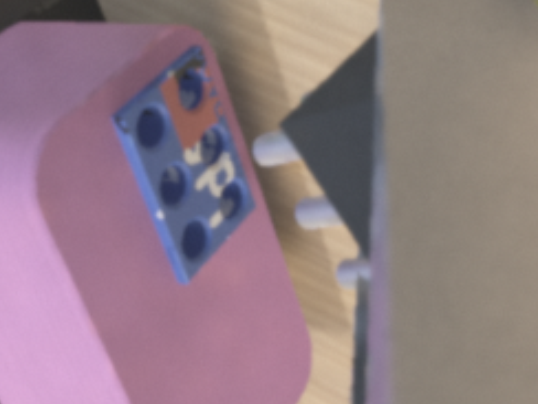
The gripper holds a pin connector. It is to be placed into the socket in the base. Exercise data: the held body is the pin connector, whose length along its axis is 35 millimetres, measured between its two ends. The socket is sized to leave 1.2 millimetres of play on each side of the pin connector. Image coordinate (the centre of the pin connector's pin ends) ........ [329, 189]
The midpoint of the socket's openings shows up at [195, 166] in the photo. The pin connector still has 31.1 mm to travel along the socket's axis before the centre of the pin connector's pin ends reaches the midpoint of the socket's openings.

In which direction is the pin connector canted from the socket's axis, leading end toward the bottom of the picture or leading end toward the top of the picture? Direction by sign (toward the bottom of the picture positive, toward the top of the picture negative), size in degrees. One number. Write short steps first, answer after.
Leading end at [329, 189]
10 mm back along its center line: [372, 182]
If it were straight, that would be at [385, 196]
The difference has a component of 12.9 px toward the top of the picture
At about 6.67 px/mm, that's 12.9 / 6.67 = 1.9 mm
Its back end leans asin(1.9 / 10) = 11° that way, so its leading end points toward the bottom of the picture
So: 11

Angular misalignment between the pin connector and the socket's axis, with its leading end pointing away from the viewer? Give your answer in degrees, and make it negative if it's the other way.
18

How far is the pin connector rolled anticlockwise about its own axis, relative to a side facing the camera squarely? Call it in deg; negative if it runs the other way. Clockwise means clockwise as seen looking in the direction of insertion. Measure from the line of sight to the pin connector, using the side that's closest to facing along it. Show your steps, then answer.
Across its leading end, its midline runs from [283, 119] to [373, 257]
Square to the camera, that would run from [314, 104] to [344, 276]
So it's rolled about 30° anticlockwise
So: 30

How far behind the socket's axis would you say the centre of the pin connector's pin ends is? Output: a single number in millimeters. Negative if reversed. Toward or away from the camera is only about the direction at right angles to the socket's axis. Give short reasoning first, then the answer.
Leading end at [329, 189], socket at [195, 166]
Gap along the axis ≈ 31.1 mm
Pushed straight in, it lands at [178, 170]
Its miss has a component of 16.5 px toward the viewer
Scale that way ≈ 3.66 px/mm
Offset = 16.5 / 3.66 = 4.5 mm
So: -4.5
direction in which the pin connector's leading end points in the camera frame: [-0.59, 0.14, 0.79]
